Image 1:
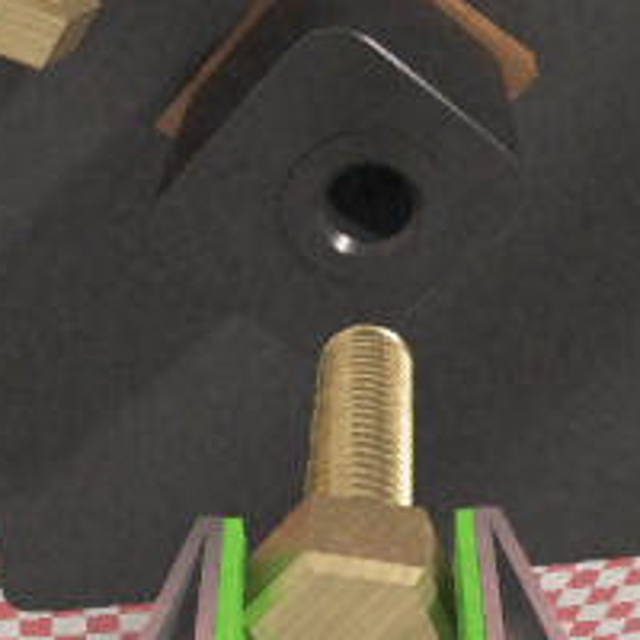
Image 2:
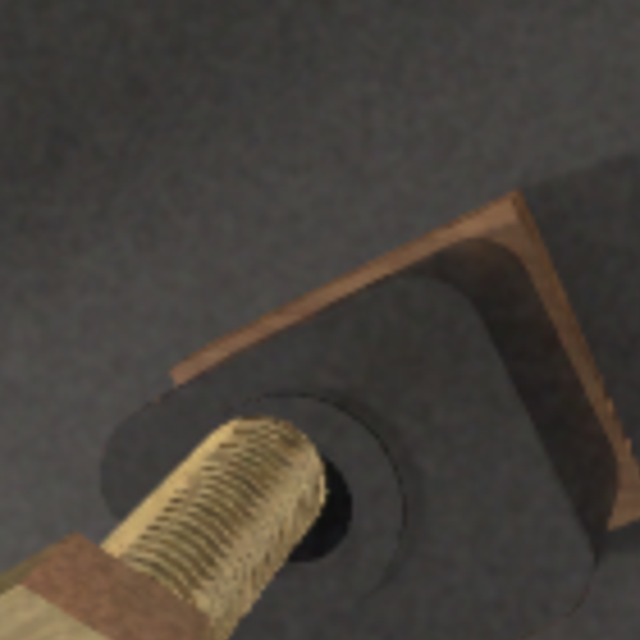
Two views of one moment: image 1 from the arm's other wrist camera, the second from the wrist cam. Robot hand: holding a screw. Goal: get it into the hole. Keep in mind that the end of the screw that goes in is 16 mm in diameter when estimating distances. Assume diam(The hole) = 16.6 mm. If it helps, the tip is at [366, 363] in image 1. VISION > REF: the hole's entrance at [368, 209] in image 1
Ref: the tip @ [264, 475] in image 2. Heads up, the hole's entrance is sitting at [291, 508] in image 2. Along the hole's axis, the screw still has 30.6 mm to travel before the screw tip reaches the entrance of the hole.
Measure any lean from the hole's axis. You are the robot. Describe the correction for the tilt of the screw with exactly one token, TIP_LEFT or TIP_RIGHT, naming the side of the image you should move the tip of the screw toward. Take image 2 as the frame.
TIP_LEFT

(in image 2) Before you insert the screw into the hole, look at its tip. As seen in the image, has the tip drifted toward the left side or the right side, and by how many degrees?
The right side, 2 degrees

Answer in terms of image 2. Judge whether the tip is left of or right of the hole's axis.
right

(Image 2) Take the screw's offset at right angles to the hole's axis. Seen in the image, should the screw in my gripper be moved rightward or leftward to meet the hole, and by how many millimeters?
Leftward, 5.5 mm

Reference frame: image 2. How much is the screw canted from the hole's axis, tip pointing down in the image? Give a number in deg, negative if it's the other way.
-6

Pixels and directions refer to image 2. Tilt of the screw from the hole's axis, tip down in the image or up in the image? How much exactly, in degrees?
6° up

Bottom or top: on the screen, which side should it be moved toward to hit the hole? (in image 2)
bottom
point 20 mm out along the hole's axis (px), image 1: [366, 265]
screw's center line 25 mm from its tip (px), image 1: [361, 444]
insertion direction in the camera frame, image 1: [0.07, -0.72, 0.69]
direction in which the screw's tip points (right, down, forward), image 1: [0.08, -0.64, 0.76]
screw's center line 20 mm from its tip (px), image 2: [211, 536]
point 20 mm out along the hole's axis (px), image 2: [252, 548]
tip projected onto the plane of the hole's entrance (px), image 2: [323, 422]
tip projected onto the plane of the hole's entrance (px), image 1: [369, 269]

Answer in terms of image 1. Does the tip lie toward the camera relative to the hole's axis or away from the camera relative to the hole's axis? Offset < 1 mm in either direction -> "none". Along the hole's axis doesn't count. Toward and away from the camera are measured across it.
away

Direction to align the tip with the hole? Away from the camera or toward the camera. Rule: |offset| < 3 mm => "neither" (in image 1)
toward
